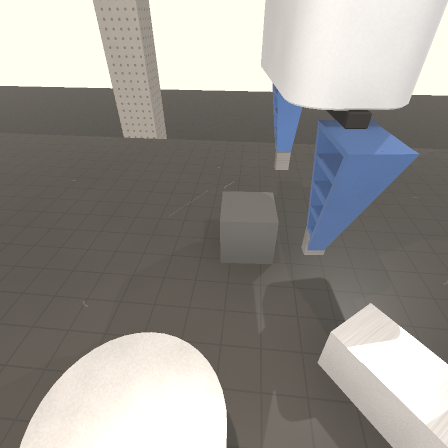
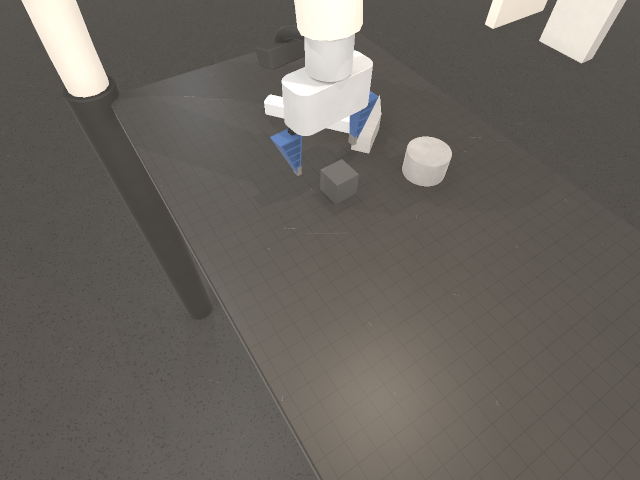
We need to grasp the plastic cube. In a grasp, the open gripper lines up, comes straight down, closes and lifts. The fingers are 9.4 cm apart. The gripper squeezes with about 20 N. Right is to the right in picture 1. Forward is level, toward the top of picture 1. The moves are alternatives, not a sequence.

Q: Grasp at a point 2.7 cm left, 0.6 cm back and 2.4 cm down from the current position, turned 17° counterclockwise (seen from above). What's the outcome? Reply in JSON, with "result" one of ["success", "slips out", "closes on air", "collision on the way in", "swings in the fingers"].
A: {"result": "success"}

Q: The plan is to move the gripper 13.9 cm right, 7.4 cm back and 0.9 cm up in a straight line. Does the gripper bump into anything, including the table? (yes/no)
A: no

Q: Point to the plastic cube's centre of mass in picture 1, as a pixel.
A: (247, 227)

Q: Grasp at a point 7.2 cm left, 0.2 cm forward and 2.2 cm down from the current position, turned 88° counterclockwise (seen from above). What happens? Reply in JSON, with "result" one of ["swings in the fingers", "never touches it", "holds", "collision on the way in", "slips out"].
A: {"result": "collision on the way in"}

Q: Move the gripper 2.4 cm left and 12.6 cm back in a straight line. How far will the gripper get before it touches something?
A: All the way

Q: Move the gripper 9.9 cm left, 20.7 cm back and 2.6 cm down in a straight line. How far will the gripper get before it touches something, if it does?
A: About 3.7 cm
